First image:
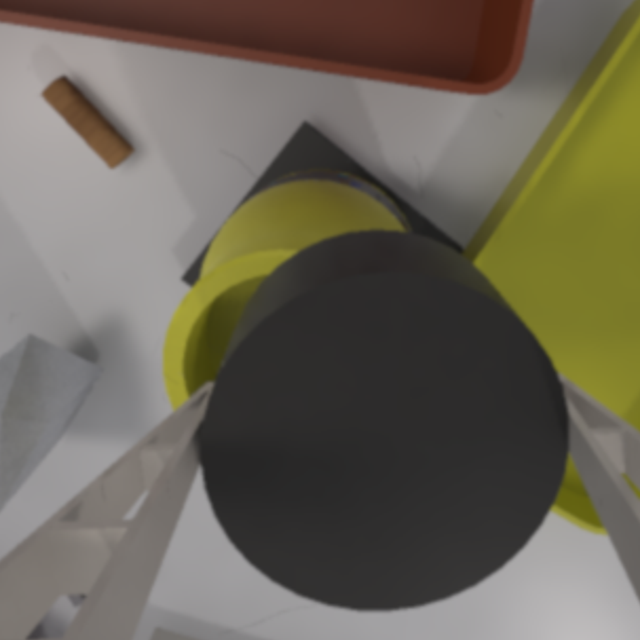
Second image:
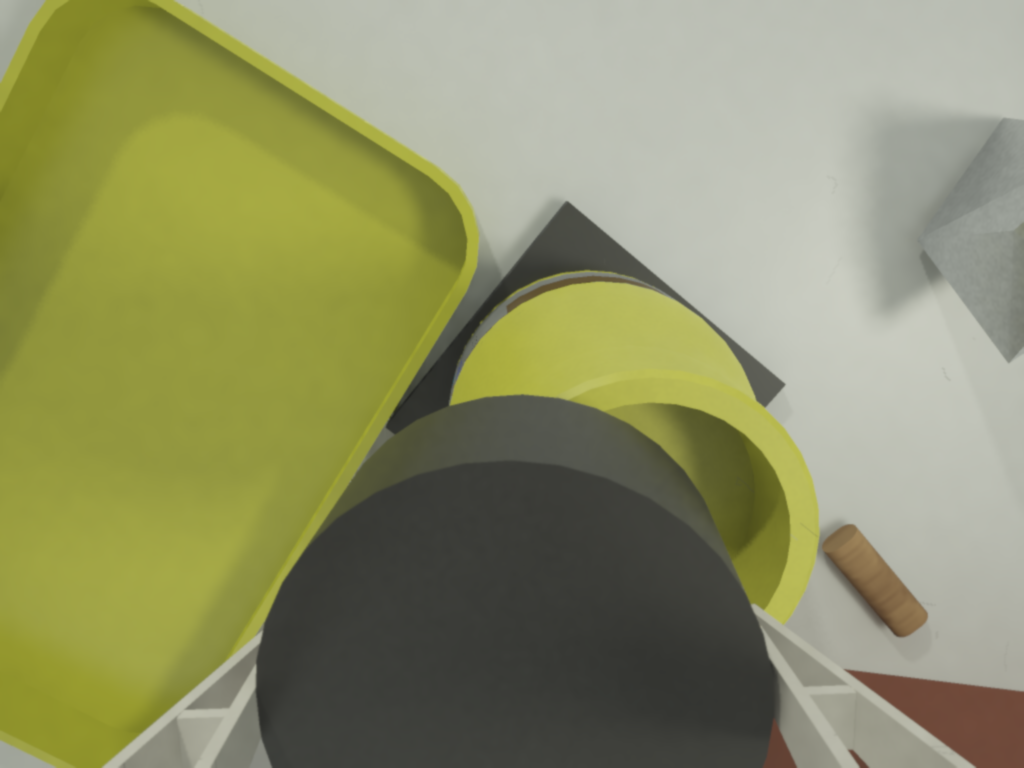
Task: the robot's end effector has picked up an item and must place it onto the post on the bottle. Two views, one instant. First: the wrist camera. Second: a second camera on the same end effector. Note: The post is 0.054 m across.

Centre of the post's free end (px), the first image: (285, 371)
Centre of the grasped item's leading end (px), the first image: (375, 370)
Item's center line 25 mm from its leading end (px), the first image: (386, 435)
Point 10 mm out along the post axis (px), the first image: (277, 393)
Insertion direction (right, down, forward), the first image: [0.00, -0.19, 0.98]
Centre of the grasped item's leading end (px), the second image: (521, 590)
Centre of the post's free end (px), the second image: (647, 542)
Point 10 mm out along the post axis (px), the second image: (660, 570)
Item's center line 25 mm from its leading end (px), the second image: (512, 685)
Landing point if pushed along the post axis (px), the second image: (519, 568)
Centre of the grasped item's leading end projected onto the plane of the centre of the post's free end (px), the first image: (375, 354)

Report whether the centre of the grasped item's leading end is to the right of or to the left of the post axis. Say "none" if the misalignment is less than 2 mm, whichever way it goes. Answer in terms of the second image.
Left

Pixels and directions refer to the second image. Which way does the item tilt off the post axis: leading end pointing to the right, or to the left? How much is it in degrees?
Right, 5 degrees
